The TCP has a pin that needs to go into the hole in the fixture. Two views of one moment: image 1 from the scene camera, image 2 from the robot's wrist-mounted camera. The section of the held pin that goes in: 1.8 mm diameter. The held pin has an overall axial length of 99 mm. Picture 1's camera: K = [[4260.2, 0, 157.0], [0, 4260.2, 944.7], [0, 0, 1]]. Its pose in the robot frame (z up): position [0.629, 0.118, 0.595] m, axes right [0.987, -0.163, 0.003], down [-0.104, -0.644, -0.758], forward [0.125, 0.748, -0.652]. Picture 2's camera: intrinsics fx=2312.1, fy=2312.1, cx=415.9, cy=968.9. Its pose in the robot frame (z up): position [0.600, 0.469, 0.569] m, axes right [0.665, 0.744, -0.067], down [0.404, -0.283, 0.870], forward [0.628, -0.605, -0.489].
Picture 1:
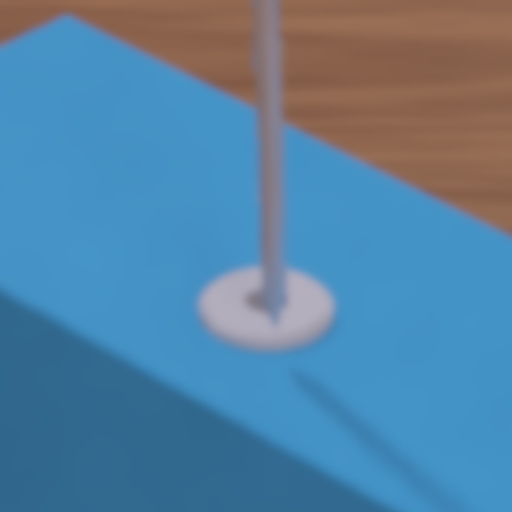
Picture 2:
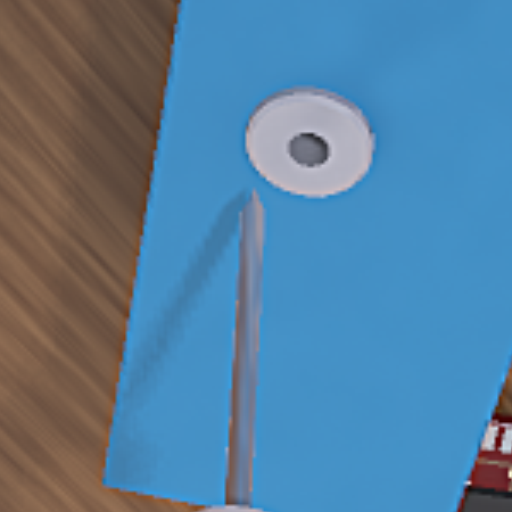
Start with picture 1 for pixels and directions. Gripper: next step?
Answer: Swing the pin's tail end 3° right and 7° to the near side, pivoting on its tip. Move the pin 0.7 mm left and 5.3 mm to the far side. Then guide it straight in.
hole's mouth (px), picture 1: [266, 300]
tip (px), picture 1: [275, 328]
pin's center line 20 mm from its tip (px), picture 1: [267, 60]
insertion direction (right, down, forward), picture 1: [0.00, 0.76, 0.65]
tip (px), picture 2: [254, 191]
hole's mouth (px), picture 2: [308, 150]
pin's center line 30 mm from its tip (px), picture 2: [240, 463]
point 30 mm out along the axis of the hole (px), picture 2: [270, 452]
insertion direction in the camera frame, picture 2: [0.07, -0.87, 0.49]
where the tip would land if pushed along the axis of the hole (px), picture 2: [255, 181]
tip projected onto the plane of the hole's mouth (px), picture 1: [275, 340]
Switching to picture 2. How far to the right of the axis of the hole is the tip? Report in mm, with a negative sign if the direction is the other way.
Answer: -3.6
